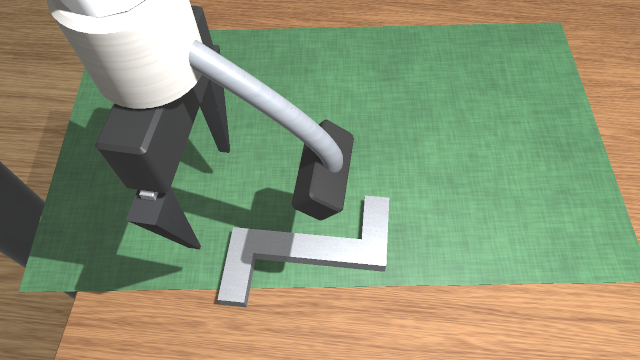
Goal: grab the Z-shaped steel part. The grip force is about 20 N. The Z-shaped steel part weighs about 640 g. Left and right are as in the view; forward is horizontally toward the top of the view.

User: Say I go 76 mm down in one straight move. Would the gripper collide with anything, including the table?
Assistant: Yes.
